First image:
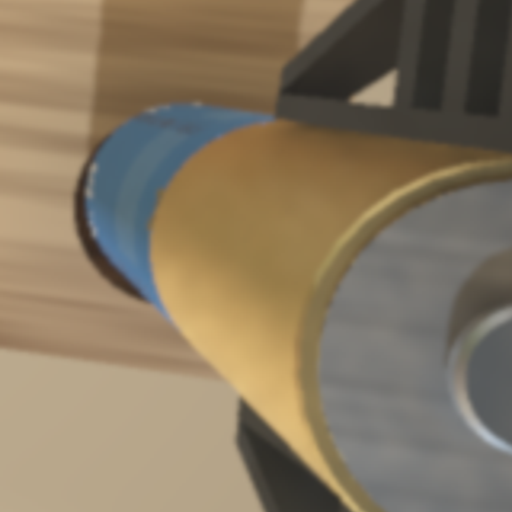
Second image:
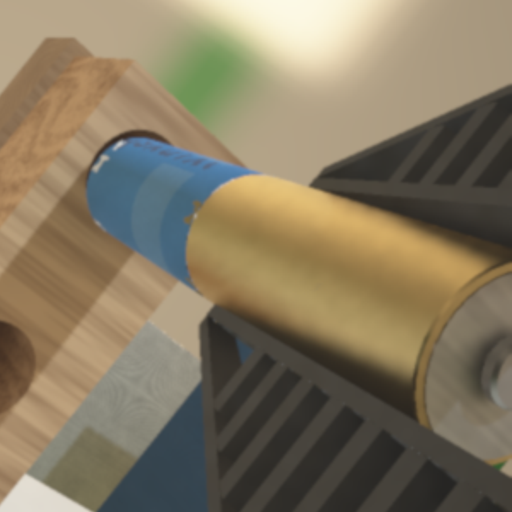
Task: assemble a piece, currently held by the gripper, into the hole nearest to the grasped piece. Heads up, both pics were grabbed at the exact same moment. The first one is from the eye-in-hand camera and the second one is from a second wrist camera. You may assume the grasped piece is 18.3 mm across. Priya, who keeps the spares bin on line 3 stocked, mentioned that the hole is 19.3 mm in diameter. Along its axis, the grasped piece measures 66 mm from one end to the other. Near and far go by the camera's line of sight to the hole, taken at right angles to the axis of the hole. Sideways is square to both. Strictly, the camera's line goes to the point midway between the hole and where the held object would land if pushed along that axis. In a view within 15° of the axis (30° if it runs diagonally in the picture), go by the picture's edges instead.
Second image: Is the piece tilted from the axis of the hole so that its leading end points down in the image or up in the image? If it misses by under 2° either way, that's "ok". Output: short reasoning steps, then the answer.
Leading end at (133, 188)
50 mm back along its center line: (359, 295)
If it were straight, that would be at (360, 295)
The difference has a component of 0.7 px down in the image
At about 9.72 px/mm, that's 0.7 / 9.72 = 0.1 mm
Its rear end leans asin(0.1 / 50) = 0° that way
So: ok
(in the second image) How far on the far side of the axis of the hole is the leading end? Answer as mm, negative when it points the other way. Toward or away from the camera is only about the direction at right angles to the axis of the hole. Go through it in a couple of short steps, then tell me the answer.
The second image: leading end at (133, 188), hole at (135, 182)
The first image: leading end at (184, 198), hole at (174, 209)
Let g be the gap along the axis, d the offset away from the second image's camera, and s the offset downward in the second image
s ≈ 1.2 mm
In the second image it looks 0.1 mm out along the axis: 0.5 g + 0.86 d - 0.01 s = 0.1
In the first image it looks 0.2 mm out along the axis: 0.23 g - 0.75 d - 0.62 s = 0.2
Solving: g = 1.6 mm, d = -0.8 mm
So: -0.8
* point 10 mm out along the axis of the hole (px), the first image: (198, 223)
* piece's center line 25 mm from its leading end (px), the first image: (257, 236)
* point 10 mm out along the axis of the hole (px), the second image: (163, 194)
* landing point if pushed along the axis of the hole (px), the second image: (129, 186)
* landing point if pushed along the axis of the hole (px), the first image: (180, 196)
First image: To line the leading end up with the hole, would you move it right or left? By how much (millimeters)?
0.5 mm left
